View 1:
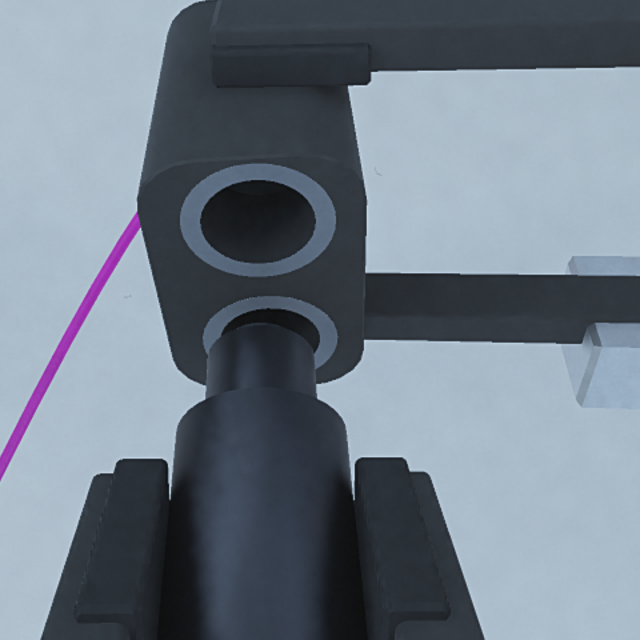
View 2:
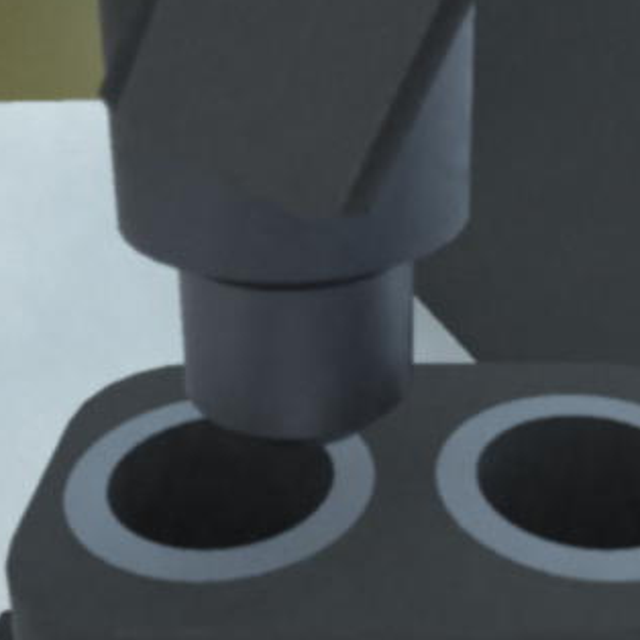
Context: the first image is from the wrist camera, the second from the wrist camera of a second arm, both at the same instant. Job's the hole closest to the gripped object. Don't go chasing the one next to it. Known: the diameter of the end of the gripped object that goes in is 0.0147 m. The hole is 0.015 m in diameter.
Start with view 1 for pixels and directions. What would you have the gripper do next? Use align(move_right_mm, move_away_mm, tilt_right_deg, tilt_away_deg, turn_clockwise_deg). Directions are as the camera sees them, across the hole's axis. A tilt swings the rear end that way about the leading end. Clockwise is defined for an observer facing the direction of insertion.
align(1.3, 5.2, 0, 0, 0)
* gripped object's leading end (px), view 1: [261, 346]
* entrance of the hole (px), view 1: [270, 340]
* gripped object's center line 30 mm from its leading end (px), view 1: [262, 570]
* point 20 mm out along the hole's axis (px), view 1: [272, 466]
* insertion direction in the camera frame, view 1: [-0.01, -0.63, 0.77]
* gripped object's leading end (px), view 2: [301, 403]
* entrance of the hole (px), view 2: [222, 477]
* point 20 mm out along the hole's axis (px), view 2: [205, 195]
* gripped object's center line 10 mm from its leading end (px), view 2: [296, 265]
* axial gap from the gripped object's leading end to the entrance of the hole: 4.9 mm
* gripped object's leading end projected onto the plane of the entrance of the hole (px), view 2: [303, 467]
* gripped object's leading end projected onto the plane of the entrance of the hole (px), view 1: [260, 318]
